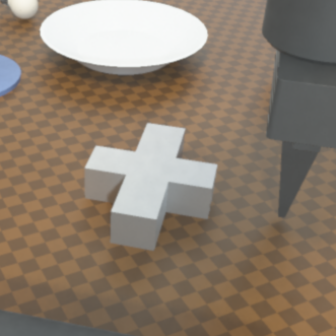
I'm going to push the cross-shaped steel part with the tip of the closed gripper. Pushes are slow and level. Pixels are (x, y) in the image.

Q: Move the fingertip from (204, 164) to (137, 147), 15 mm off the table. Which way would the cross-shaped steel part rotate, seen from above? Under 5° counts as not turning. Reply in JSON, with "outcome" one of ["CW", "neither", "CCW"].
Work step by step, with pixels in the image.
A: In the image, it goes mostly left.
The center of mass is at (150, 181).
The push's line passes above the center of mass.
Pushing left, above the center of mass, turns it counterclockwise.
Answer: {"outcome": "CCW"}
